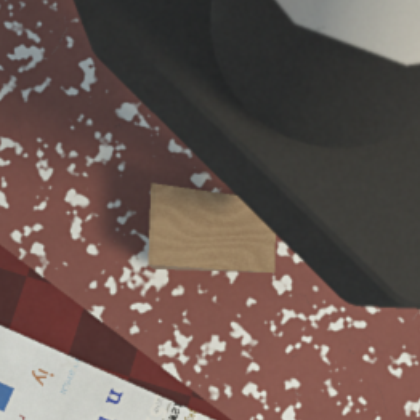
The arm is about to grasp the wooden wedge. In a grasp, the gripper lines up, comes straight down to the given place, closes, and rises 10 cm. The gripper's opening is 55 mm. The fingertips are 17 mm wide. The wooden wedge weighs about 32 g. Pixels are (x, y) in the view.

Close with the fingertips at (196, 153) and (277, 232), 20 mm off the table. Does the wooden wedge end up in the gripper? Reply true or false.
false
